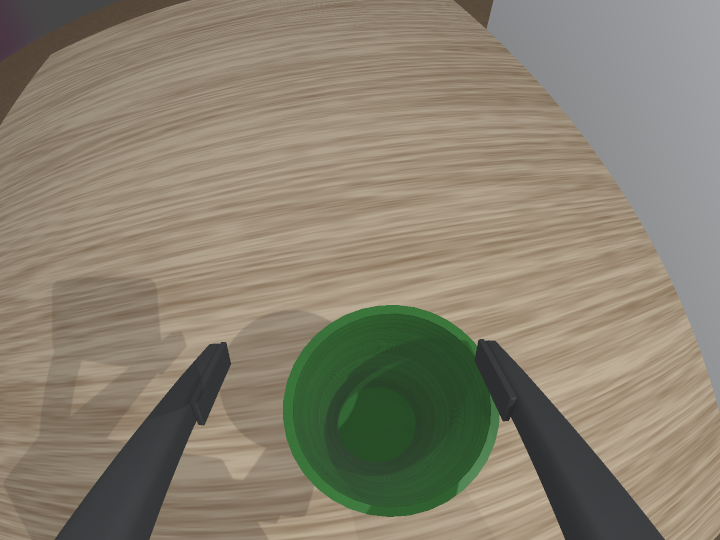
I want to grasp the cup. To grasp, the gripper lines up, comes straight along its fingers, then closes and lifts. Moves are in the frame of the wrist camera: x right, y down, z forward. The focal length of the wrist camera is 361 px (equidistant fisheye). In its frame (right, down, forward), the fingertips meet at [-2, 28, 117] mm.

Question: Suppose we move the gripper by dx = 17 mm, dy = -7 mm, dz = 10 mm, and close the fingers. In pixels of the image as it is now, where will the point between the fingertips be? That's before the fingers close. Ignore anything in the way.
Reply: [401, 327]

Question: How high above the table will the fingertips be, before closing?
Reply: 105 mm

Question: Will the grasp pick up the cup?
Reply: No
